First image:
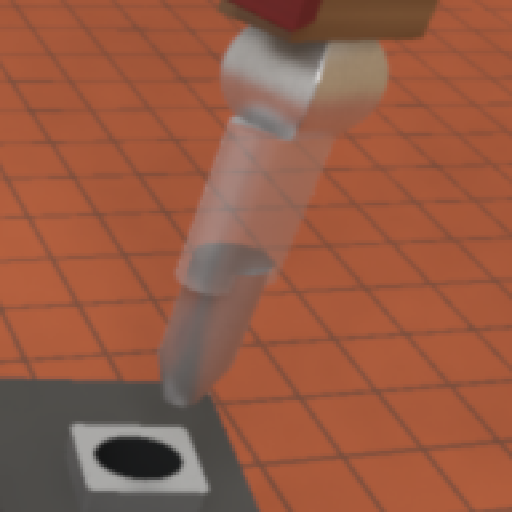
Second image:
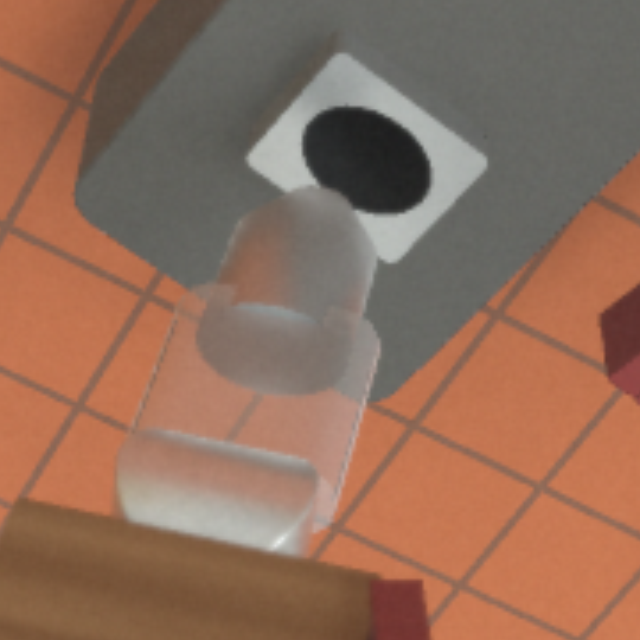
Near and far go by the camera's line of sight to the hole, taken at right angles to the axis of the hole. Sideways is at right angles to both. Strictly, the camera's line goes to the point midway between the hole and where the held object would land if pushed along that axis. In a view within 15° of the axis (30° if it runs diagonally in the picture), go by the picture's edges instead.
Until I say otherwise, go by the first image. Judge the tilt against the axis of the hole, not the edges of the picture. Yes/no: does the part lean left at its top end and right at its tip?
no

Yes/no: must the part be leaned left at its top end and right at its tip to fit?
yes

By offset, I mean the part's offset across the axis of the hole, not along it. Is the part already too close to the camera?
No

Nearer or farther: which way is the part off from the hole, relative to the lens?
Farther

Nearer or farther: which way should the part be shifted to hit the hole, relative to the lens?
Nearer

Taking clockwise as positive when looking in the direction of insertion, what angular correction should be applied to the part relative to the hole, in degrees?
31°

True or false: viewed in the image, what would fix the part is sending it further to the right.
False

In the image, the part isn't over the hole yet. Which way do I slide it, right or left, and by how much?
Left, 3.2 mm

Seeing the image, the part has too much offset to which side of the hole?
The right

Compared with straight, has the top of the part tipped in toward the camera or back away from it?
It has tipped 9 degrees back away from the camera.

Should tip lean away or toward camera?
away

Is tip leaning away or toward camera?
toward
